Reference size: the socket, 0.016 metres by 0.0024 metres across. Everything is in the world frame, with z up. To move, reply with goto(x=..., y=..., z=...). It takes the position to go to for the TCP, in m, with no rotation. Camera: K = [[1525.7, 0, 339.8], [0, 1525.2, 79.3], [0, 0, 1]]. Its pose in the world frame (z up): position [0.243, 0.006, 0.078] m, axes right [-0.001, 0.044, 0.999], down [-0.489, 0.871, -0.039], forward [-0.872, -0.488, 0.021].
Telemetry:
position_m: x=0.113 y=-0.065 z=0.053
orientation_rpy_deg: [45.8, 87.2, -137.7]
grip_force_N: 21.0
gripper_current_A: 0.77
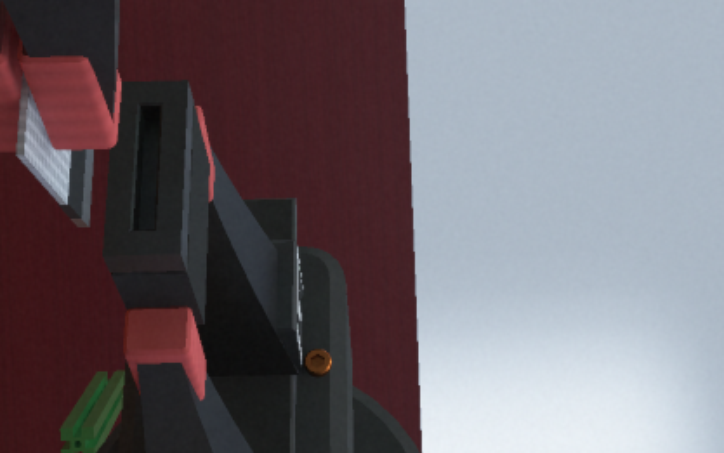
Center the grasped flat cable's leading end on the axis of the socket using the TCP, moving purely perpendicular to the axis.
goto(x=0.113, y=-0.070, z=0.058)
